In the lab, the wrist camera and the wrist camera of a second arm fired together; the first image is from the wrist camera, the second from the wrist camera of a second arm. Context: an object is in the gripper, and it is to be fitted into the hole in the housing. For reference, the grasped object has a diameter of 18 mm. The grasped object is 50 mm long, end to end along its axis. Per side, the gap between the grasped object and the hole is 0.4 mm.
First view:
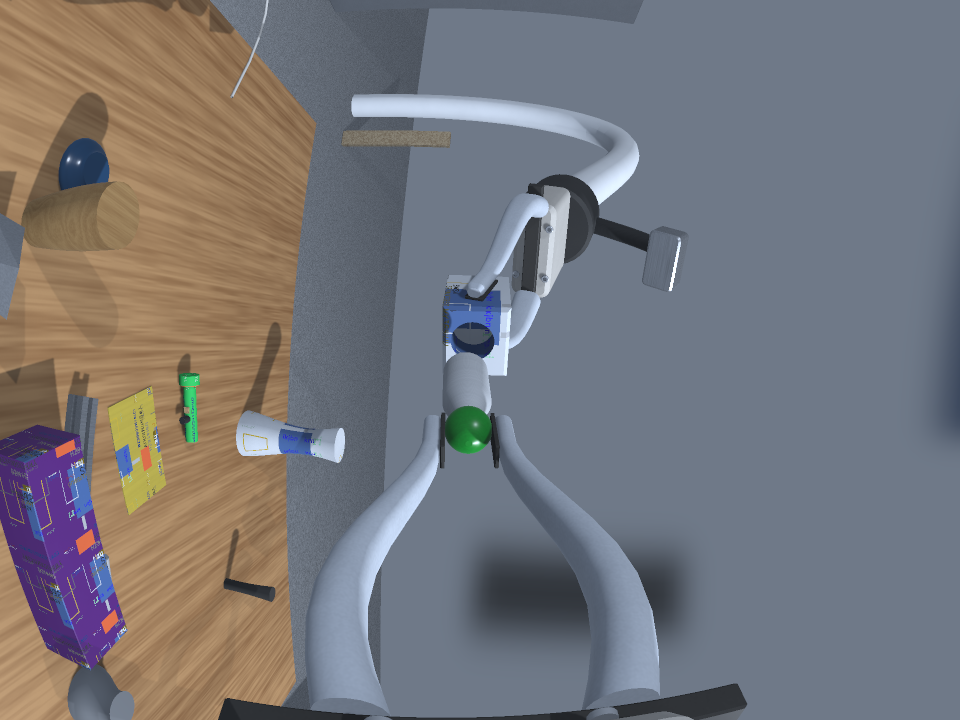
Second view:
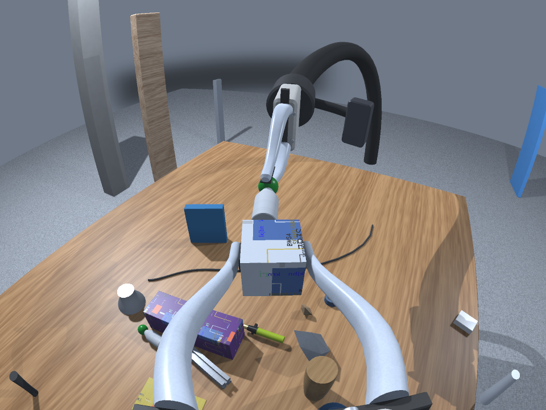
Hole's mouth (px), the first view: [472, 341]
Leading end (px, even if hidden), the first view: [465, 371]
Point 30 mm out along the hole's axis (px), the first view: [470, 380]
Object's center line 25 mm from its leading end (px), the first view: [467, 403]
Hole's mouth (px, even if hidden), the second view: [272, 237]
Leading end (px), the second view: [264, 223]
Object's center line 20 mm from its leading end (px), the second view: [266, 204]
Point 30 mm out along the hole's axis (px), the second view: [270, 208]
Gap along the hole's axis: 16.7 mm
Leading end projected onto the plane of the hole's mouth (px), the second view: [264, 240]
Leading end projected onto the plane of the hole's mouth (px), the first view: [467, 351]
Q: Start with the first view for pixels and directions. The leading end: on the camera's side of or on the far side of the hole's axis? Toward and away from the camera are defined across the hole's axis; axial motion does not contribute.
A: Far side
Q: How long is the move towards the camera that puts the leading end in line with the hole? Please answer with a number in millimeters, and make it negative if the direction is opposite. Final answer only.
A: 4.8
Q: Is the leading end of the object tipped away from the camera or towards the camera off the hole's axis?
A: Away
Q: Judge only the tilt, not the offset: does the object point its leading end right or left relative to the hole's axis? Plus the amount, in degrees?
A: 3° left
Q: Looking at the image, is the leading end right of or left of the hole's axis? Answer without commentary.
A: Left
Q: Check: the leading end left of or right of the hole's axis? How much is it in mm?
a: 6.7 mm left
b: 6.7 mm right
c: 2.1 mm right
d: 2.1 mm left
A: d
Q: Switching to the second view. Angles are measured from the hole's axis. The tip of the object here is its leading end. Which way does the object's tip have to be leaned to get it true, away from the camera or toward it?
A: Toward
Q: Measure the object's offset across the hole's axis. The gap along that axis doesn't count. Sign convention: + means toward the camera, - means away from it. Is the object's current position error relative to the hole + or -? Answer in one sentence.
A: The error is -.
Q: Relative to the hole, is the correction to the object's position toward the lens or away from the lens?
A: Toward the lens
